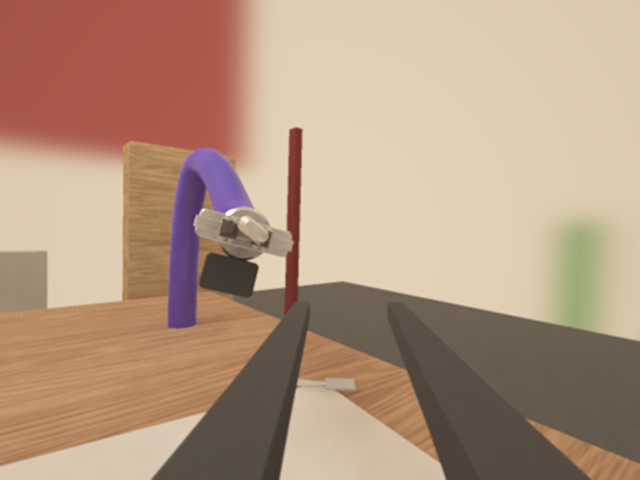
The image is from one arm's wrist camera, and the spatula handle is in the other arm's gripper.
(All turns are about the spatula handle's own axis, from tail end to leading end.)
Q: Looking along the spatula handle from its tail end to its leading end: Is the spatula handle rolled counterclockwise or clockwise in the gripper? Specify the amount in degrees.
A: 24 deg counterclockwise
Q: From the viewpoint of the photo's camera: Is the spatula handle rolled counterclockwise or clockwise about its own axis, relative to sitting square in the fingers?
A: Clockwise
